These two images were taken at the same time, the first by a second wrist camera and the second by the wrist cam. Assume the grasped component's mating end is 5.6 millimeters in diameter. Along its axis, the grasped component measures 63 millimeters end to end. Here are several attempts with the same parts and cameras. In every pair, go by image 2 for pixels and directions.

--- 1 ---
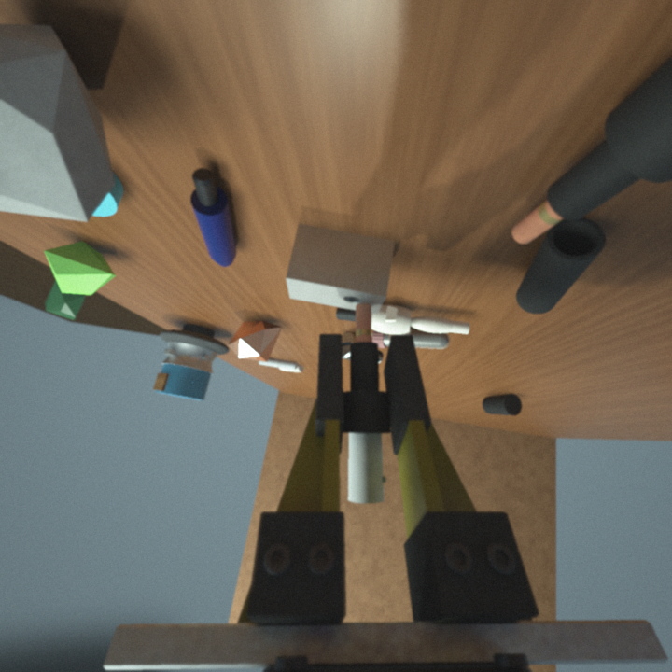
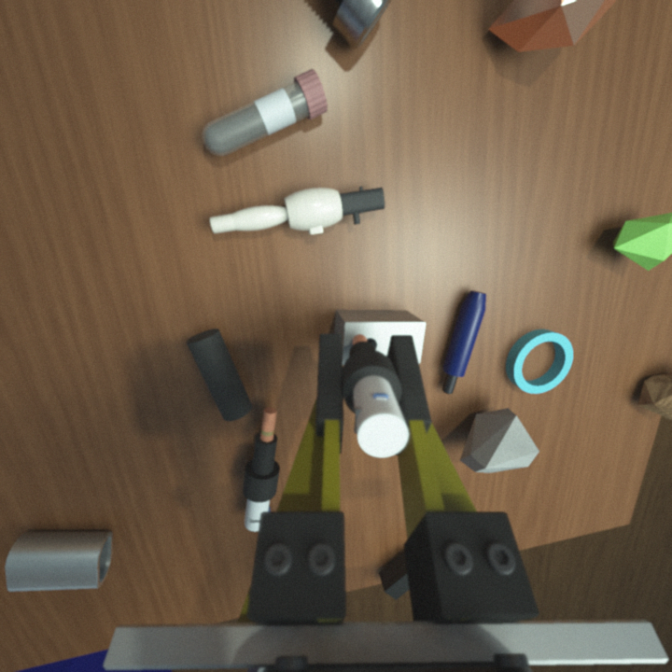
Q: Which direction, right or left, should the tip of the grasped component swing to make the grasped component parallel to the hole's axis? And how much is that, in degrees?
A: left, 9 deg
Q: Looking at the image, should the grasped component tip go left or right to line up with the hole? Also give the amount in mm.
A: right, 4.3 mm
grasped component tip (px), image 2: (359, 340)
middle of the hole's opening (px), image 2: (369, 345)
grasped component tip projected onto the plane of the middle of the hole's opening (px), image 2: (359, 340)
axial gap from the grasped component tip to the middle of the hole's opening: 0.6 mm

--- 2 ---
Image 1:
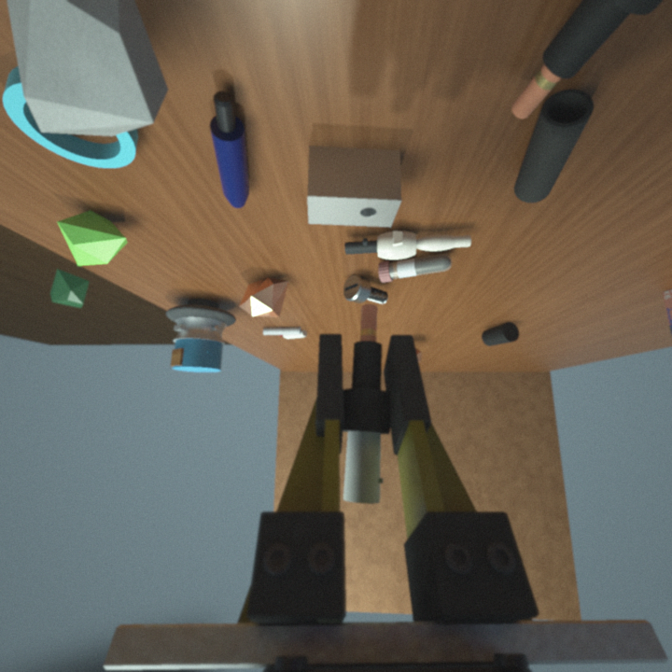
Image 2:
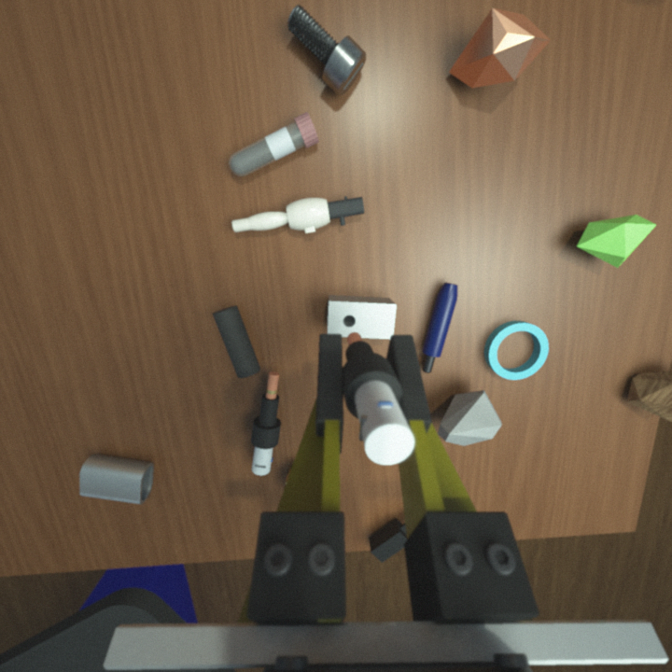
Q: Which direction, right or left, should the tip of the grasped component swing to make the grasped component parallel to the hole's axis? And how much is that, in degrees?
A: right, 3 deg
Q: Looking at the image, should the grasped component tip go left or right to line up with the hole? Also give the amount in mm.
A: right, 0.1 mm
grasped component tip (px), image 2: (354, 338)
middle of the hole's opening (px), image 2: (349, 321)
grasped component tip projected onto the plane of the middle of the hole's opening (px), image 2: (349, 318)
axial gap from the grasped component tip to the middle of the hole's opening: 36.4 mm

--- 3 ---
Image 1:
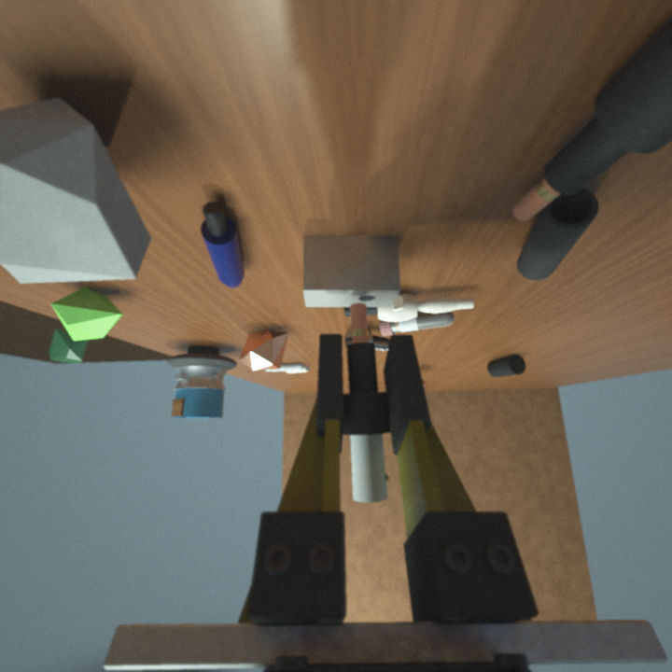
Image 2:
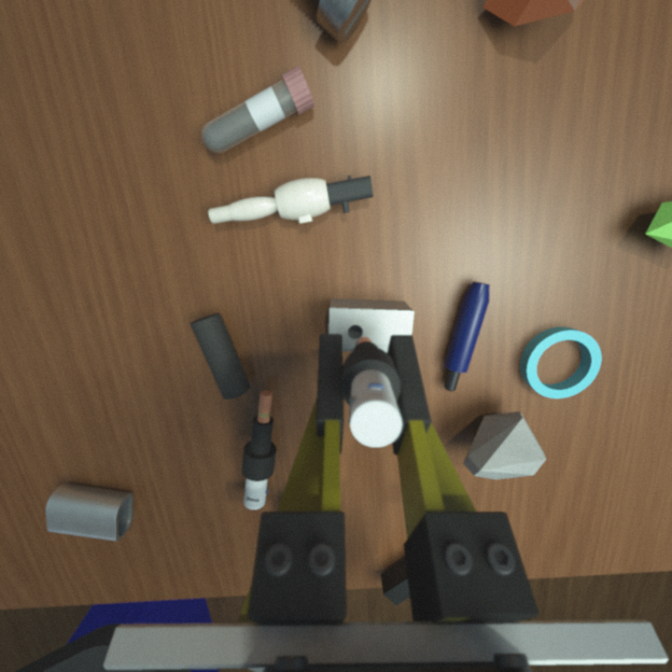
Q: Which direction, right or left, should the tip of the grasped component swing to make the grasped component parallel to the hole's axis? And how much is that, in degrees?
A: left, 1 deg
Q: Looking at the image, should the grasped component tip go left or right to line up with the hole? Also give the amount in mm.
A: left, 2.8 mm
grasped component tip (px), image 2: (364, 343)
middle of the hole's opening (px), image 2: (355, 332)
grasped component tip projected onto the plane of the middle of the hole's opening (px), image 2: (364, 340)
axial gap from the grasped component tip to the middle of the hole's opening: 3.7 mm

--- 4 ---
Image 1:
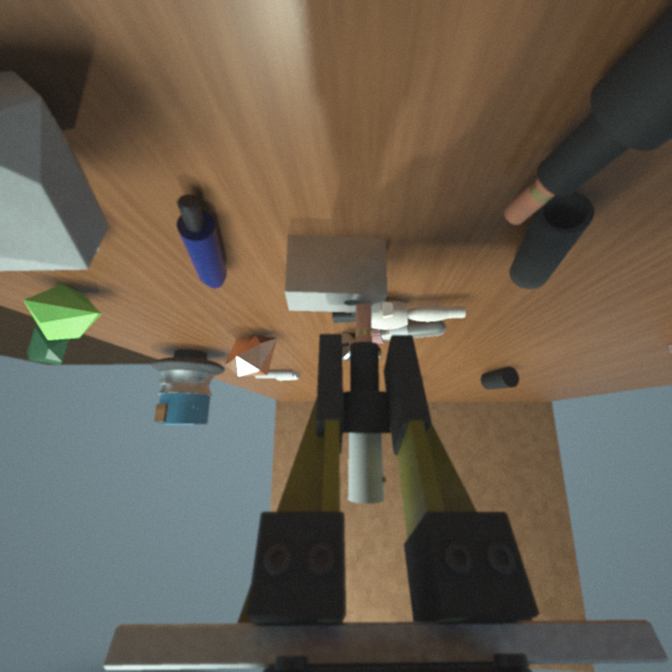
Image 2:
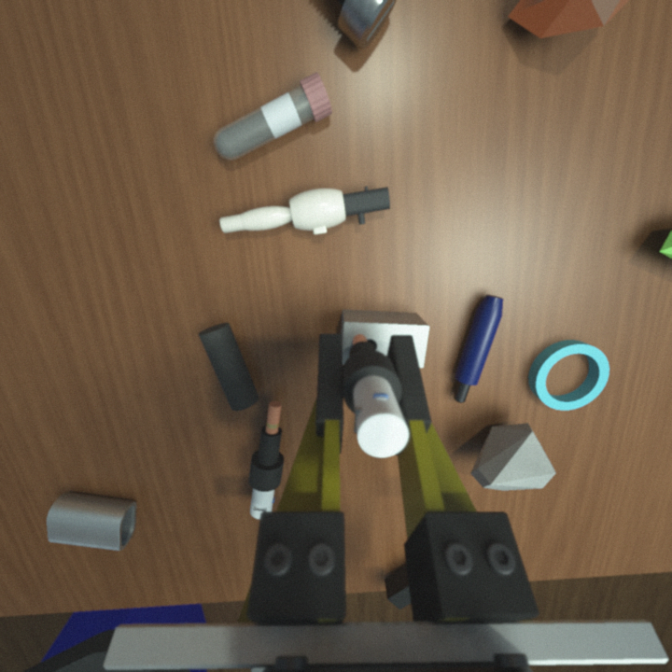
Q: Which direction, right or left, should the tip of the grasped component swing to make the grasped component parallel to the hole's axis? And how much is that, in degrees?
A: 0 deg
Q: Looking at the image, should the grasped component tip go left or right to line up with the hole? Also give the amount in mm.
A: right, 3.1 mm
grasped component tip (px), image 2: (359, 340)
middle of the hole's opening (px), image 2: (369, 346)
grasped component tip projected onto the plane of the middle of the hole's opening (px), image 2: (359, 340)
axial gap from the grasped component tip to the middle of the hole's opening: 0.1 mm

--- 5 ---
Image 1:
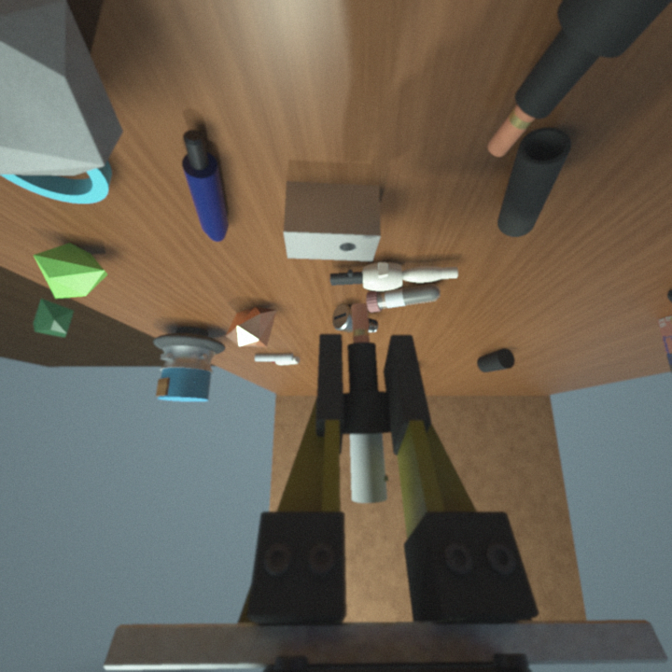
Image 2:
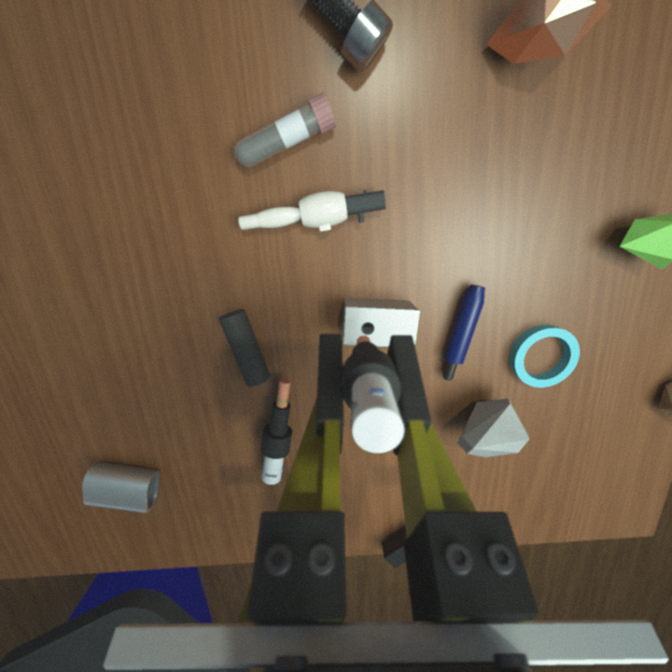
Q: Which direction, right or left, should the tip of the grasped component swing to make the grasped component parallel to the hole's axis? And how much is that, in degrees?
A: left, 2 deg
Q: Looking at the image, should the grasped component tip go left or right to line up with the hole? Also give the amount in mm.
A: right, 3.4 mm
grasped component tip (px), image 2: (363, 341)
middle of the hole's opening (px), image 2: (367, 328)
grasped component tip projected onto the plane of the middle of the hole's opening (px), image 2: (359, 325)
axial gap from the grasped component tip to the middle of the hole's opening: 22.0 mm
